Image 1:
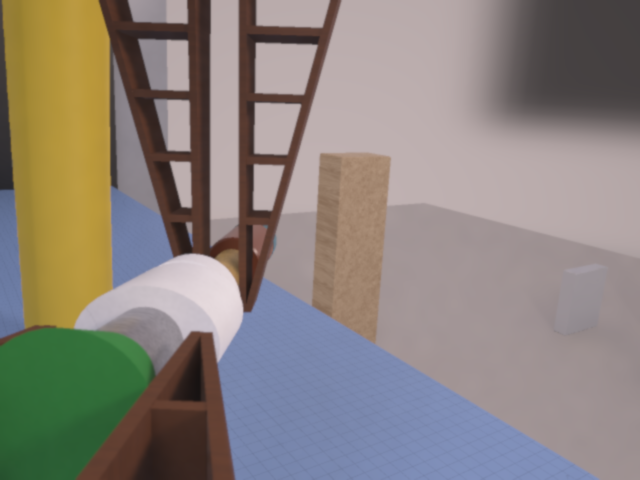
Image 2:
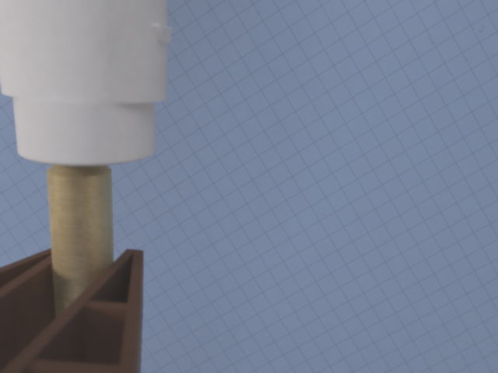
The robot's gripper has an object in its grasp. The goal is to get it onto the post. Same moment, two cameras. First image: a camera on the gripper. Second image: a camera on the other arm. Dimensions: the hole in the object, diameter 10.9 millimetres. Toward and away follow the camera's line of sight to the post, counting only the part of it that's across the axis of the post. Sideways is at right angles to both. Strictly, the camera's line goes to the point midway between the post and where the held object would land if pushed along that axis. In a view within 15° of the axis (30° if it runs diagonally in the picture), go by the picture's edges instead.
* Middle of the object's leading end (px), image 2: [89, 150]
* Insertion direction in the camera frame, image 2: [-0.05, 0.97, 0.25]
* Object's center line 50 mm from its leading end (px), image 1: [108, 378]
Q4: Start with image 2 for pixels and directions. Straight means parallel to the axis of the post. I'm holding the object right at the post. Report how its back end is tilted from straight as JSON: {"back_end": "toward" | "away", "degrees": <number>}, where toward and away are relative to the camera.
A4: {"back_end": "toward", "degrees": 2}
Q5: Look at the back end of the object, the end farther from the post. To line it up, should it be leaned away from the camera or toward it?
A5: Away
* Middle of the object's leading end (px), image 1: [194, 299]
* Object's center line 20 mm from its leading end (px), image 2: [84, 24]
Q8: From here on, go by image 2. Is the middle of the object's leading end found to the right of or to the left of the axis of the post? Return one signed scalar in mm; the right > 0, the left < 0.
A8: 1.7
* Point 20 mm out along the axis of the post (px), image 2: [74, 37]
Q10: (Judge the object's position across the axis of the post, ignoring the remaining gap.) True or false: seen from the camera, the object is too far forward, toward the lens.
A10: True
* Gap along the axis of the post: 2.0 mm
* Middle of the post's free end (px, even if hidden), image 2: [79, 161]
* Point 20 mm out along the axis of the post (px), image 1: [181, 324]
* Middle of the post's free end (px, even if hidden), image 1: [204, 298]
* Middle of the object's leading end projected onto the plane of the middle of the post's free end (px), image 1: [196, 297]
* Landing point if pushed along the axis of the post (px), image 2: [90, 162]
